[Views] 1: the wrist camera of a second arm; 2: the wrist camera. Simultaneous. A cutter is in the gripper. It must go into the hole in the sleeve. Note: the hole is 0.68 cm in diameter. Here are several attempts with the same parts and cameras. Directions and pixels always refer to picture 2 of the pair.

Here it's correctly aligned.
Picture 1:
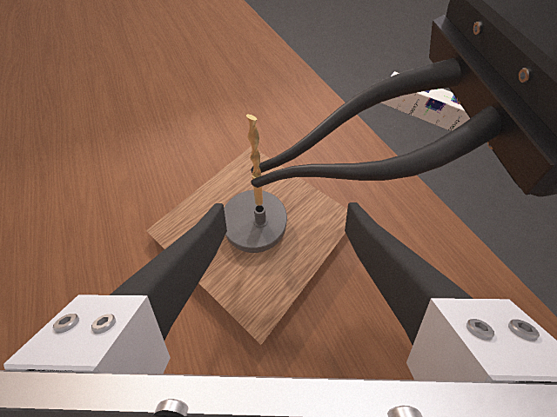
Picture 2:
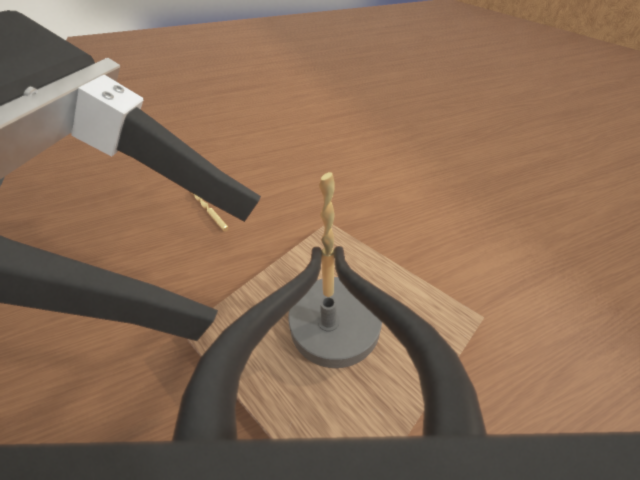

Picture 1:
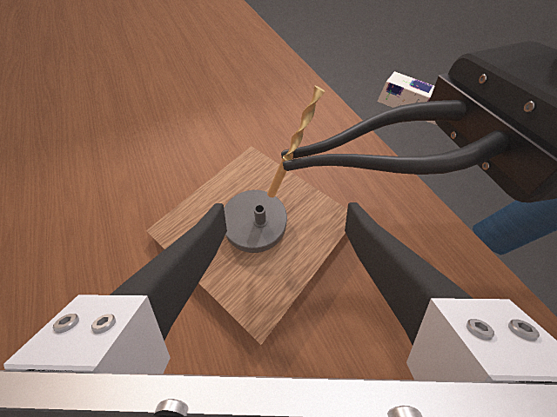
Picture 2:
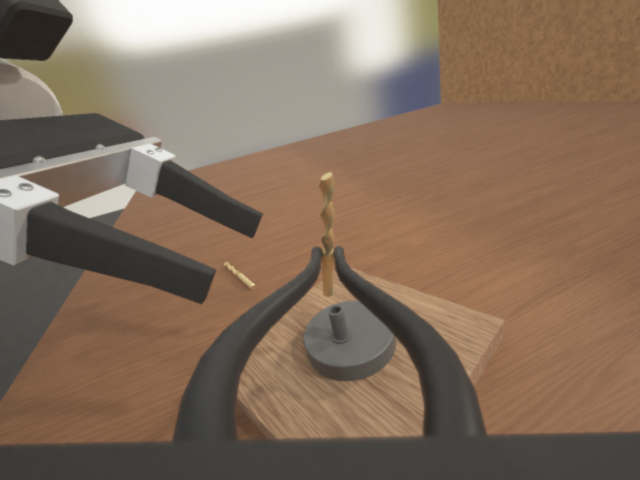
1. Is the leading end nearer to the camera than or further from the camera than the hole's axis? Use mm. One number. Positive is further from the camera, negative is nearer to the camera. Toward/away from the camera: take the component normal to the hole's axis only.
-9.0

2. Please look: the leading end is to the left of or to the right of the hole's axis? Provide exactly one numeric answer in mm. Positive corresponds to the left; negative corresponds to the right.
1.8
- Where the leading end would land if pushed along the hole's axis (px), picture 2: [334, 320]
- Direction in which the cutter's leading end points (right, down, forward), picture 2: [0.00, 0.70, 0.72]
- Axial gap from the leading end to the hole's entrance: 20.0 mm

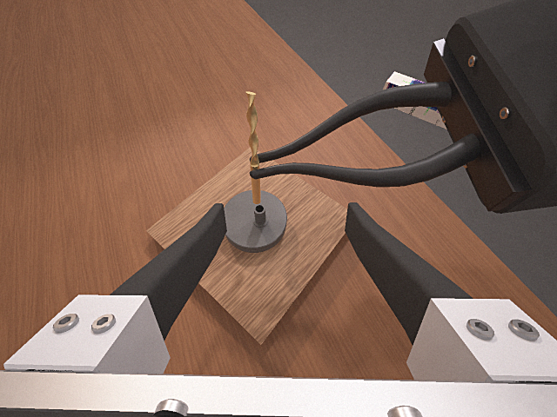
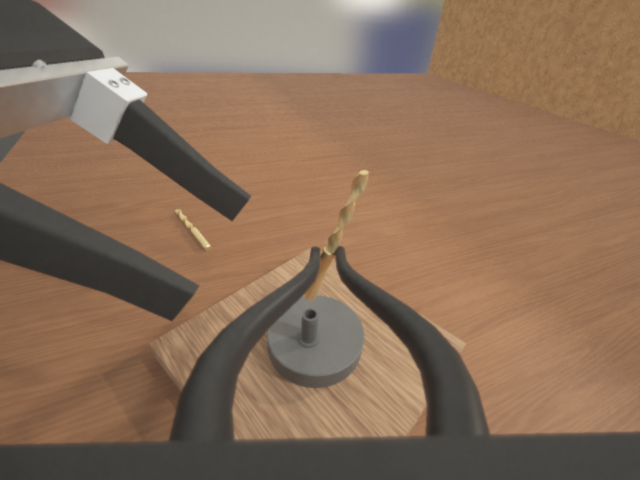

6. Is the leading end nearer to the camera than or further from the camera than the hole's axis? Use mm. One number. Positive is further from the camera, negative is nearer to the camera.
1.5

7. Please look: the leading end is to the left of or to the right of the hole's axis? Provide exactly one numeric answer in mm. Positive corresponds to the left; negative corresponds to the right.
1.1
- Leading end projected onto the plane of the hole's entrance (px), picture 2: [308, 311]
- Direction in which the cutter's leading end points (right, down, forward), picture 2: [-0.32, 0.75, 0.57]
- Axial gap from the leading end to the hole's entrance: 12.2 mm

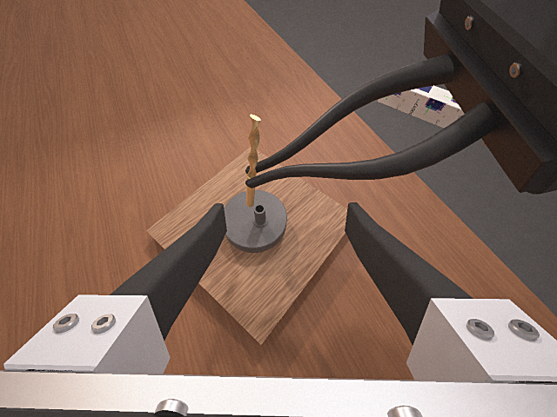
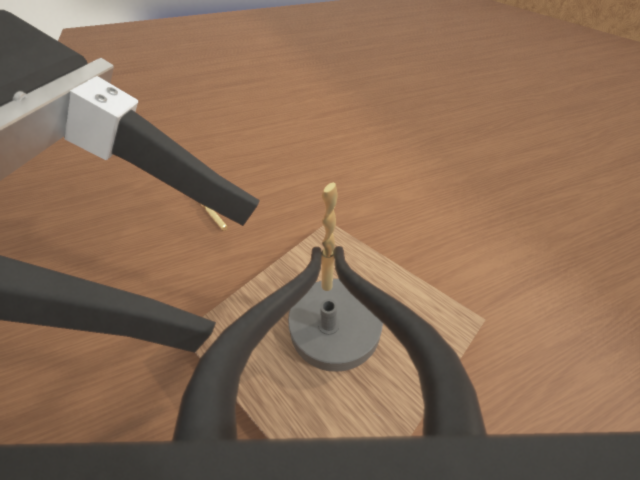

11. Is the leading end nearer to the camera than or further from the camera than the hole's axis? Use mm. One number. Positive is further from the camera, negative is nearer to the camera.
7.1

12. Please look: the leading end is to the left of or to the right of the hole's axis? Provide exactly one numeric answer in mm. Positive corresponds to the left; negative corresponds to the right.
0.8
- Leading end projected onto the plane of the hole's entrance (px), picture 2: [327, 295]
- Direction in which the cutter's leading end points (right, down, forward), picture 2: [-0.02, 0.59, 0.80]
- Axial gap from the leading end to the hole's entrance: 9.1 mm

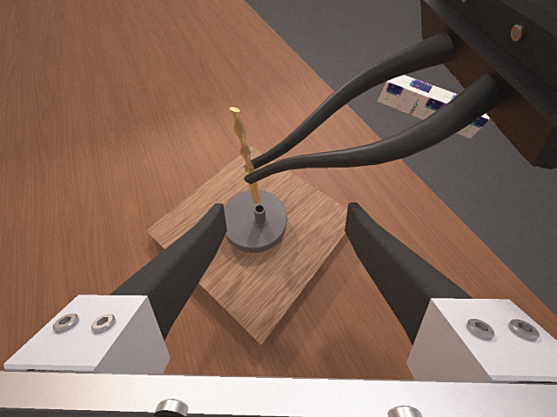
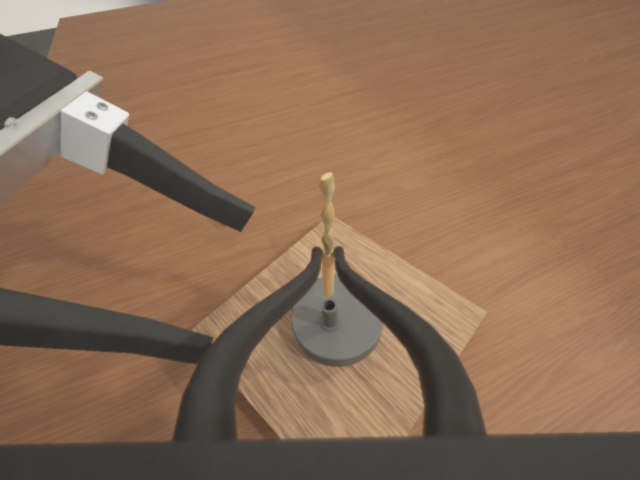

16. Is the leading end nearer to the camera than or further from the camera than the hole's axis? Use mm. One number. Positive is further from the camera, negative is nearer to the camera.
1.4

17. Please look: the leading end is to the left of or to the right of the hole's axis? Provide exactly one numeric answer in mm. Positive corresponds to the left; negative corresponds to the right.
-0.1
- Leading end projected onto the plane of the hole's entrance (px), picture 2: [329, 303]
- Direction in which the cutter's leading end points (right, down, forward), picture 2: [0.00, 0.70, 0.72]
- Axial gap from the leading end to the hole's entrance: 11.7 mm
